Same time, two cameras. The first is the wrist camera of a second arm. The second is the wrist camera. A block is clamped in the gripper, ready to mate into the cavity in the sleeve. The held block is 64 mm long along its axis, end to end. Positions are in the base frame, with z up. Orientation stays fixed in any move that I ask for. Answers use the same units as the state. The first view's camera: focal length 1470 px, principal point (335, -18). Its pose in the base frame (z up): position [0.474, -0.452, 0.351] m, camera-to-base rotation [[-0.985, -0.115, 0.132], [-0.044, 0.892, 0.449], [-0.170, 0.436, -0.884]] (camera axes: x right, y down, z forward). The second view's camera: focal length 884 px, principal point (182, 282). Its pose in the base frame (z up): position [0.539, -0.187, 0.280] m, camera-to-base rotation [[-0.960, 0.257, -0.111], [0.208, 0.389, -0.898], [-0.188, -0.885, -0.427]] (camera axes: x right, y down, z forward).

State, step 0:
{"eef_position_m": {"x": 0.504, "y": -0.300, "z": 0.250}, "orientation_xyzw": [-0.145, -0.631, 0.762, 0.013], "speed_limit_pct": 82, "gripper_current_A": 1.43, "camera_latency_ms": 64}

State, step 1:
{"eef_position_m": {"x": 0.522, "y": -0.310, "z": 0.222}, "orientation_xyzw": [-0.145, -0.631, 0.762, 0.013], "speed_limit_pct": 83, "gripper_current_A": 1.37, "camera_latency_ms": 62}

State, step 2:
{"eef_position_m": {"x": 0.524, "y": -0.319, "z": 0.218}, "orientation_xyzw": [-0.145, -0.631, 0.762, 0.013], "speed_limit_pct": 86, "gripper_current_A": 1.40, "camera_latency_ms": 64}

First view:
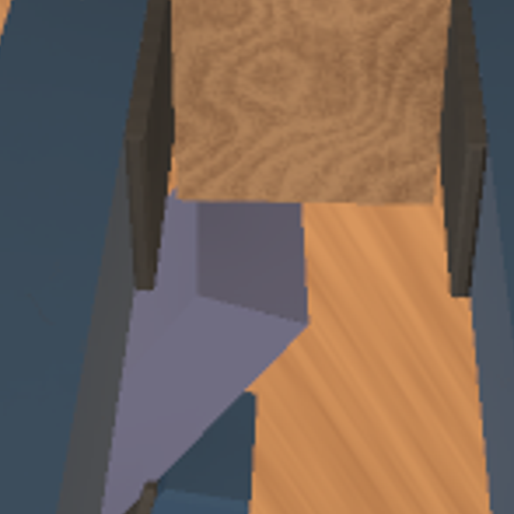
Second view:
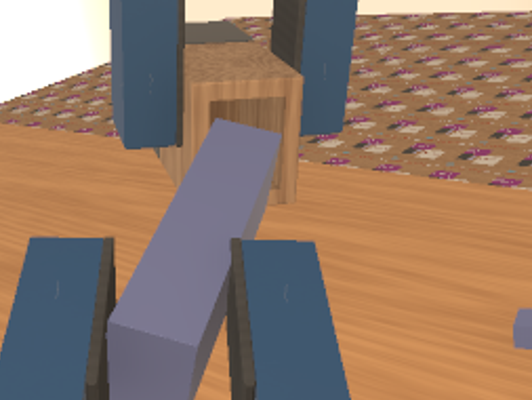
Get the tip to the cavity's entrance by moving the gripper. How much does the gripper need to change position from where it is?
{"x": -0.005, "y": -0.016, "z": -0.002}
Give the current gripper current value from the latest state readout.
1.40 A
